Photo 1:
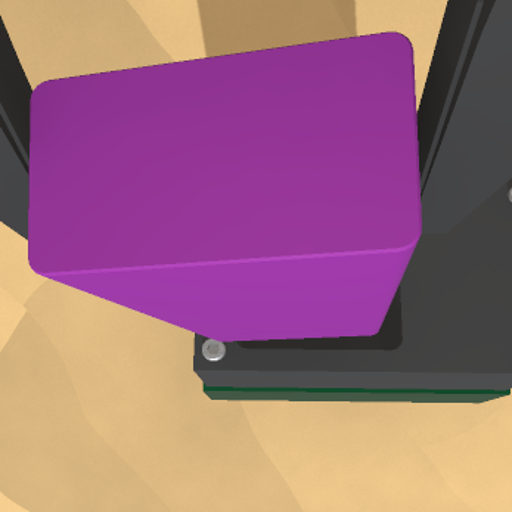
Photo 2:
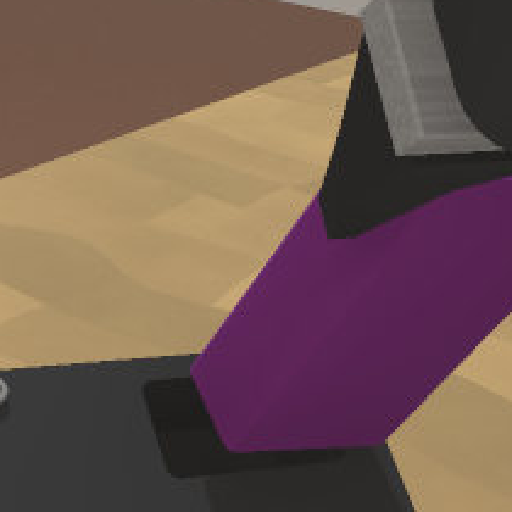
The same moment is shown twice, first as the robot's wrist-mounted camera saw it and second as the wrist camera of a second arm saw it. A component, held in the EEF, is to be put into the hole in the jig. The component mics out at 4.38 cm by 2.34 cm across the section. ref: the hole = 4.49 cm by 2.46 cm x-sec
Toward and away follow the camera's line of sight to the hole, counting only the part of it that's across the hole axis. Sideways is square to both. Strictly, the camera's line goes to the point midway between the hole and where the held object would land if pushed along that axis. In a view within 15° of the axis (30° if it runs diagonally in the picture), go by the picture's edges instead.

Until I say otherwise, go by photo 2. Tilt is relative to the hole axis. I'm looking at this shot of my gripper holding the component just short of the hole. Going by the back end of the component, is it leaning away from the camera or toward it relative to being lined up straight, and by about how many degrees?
Away from the camera, 12°
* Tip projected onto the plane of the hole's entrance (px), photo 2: (273, 420)
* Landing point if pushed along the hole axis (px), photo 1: (291, 302)
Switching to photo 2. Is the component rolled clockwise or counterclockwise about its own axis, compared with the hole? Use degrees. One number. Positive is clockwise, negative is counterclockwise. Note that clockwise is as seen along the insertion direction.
-1
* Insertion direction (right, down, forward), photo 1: [0.03, 0.21, 0.98]
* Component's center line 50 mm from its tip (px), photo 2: (415, 254)
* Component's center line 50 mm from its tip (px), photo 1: (258, 238)
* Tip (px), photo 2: (287, 406)
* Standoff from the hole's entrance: 7 mm
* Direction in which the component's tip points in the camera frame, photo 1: [0.18, 0.07, 0.98]
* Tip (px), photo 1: (292, 294)
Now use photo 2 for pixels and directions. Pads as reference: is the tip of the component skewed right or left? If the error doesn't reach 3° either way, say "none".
Left
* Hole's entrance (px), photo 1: (318, 305)
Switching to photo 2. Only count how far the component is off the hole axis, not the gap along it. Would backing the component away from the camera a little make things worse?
Yes
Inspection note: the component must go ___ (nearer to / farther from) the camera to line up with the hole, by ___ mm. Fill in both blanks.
Nearer to, 5 mm
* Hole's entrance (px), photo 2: (244, 420)
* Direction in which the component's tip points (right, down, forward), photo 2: [-0.32, 0.64, 0.70]
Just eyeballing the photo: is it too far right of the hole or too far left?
It's too far right.
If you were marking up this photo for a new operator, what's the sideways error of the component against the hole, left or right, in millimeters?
Right, 5 mm
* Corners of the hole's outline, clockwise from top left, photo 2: (138, 381), (312, 366), (349, 459), (169, 480)
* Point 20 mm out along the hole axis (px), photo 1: (326, 280)
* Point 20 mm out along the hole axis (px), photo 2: (280, 377)
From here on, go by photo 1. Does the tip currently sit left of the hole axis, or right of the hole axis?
Left
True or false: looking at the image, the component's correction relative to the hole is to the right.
True
